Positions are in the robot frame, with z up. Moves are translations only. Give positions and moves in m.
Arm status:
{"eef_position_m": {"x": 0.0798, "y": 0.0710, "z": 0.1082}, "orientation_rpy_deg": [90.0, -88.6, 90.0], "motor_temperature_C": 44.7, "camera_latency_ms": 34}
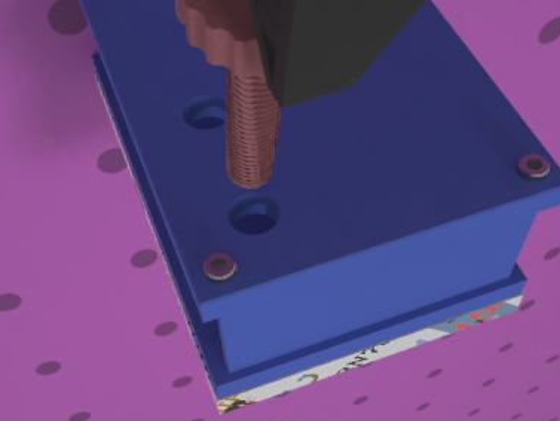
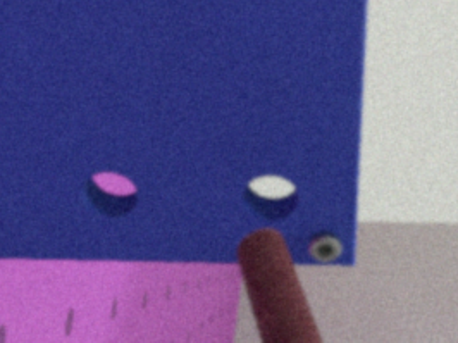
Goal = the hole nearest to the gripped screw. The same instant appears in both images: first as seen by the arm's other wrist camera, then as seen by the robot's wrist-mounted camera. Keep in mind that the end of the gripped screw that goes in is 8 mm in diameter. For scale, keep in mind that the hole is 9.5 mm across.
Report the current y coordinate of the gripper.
0.0710 m
